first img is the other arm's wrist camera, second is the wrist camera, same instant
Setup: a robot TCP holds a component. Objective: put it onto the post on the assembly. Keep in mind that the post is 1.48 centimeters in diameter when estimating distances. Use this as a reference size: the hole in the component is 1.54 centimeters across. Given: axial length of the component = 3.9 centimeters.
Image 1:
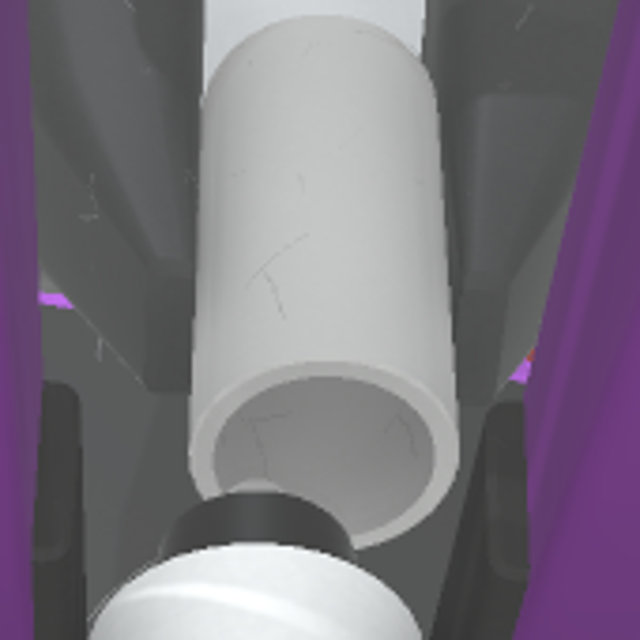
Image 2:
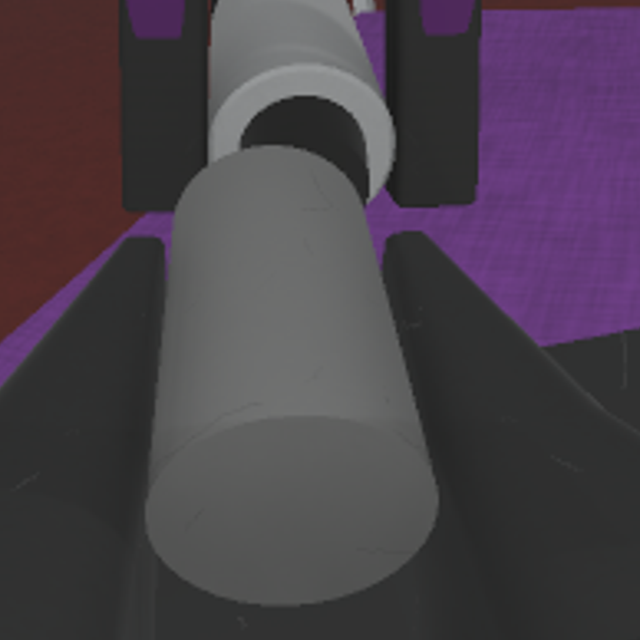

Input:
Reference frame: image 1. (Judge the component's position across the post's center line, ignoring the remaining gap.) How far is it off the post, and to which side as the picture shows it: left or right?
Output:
4.7 mm to the right
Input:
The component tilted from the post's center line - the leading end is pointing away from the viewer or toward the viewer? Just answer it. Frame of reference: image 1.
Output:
Away
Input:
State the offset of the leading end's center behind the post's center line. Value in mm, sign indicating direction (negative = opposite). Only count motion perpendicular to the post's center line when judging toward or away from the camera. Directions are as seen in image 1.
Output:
-0.6
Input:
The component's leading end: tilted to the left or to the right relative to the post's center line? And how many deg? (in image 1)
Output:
0°
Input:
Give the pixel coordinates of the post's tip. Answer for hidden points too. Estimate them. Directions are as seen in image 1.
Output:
(256, 503)
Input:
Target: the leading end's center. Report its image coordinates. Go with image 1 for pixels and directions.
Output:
(323, 461)
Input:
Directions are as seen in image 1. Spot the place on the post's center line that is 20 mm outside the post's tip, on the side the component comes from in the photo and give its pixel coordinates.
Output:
(258, 317)
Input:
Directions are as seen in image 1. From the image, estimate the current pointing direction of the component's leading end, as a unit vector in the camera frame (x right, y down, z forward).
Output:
[-0.02, 0.80, -0.59]
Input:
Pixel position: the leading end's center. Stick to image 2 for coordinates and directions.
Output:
(269, 229)
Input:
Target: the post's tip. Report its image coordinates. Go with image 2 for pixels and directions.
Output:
(312, 217)
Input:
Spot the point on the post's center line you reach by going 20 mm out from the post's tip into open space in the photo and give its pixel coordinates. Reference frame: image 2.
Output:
(332, 337)
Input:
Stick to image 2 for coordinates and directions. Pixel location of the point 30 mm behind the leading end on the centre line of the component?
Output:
(285, 433)
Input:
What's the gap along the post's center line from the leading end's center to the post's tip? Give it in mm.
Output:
3.6 mm
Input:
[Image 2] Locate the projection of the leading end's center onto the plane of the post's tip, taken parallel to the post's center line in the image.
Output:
(267, 211)
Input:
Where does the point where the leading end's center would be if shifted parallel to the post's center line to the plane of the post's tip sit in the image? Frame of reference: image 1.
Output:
(324, 496)
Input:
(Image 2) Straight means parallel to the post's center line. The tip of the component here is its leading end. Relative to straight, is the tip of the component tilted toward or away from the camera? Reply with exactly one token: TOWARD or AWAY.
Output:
AWAY
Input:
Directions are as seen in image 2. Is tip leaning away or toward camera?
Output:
away
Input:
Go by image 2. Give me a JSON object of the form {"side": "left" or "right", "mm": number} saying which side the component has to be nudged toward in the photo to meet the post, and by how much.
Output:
{"side": "right", "mm": 4.5}
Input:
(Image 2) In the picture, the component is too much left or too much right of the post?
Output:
Too much left
